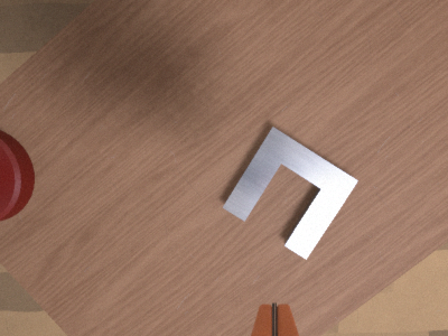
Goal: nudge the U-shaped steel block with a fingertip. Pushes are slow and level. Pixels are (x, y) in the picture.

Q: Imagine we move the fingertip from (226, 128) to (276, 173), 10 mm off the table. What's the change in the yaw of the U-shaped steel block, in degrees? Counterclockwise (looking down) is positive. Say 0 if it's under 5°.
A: 0
